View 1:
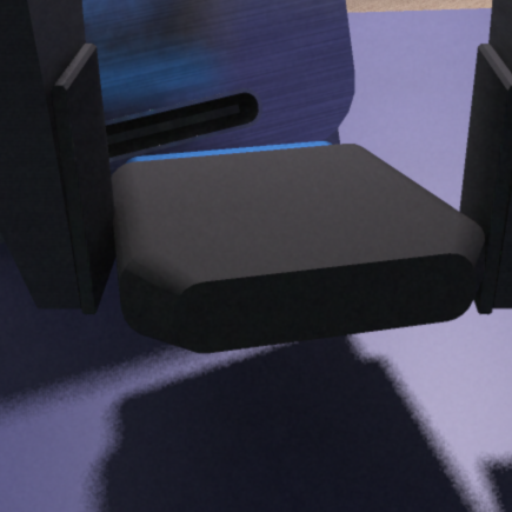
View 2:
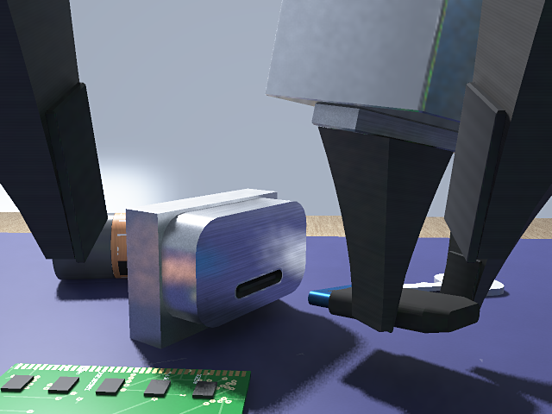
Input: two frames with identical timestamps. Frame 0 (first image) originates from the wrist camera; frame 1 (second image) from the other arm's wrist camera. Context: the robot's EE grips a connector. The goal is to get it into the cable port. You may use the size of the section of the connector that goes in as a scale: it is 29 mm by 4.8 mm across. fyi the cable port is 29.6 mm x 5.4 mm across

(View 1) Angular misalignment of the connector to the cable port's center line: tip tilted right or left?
right
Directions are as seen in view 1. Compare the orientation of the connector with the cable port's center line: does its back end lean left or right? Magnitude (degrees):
5 degrees left
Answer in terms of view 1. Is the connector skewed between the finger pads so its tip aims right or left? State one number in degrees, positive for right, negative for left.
-13
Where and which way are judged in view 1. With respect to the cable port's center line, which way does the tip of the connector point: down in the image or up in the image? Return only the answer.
down
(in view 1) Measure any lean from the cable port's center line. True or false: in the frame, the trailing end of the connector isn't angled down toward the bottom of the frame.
True
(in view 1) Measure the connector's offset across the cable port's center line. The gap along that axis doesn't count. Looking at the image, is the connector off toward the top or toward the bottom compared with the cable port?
It's off toward the top of the image.
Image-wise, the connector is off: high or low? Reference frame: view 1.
High
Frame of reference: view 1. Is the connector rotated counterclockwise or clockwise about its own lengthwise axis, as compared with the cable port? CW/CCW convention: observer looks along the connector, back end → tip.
clockwise
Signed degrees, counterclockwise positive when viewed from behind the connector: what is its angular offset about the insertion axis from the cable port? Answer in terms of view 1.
-8
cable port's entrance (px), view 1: [173, 125]
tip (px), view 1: [232, 165]
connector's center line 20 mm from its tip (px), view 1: [261, 206]
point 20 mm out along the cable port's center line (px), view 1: [200, 157]
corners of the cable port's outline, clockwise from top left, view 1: [81, 131], [254, 89], [260, 120], [90, 162]
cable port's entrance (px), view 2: [260, 283]
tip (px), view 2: [331, 294]
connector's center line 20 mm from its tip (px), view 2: [381, 302]
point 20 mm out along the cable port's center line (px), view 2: [303, 293]
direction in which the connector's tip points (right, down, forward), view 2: [-0.76, -0.04, 0.65]
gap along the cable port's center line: 30.5 mm
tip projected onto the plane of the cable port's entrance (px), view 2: [263, 279]
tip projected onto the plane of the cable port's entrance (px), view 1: [185, 116]
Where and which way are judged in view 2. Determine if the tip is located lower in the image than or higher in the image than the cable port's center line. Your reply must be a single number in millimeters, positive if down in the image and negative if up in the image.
-1.8
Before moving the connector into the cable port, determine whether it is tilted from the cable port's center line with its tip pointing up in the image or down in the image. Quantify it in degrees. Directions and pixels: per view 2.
2 degrees down
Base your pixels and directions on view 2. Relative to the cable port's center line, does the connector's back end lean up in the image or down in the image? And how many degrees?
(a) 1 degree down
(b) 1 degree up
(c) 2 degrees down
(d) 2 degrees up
d
